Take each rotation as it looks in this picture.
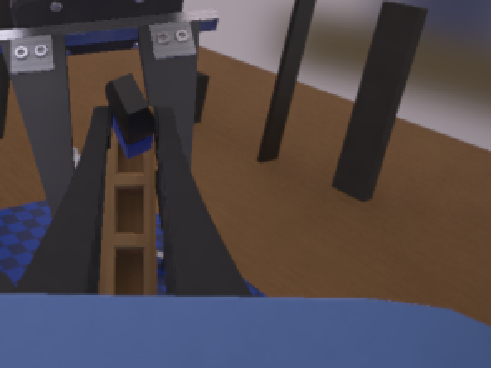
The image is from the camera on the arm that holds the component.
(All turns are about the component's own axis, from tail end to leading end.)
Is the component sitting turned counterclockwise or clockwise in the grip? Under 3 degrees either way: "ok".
Counterclockwise
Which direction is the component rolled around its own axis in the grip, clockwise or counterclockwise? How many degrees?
Counterclockwise, 25 degrees
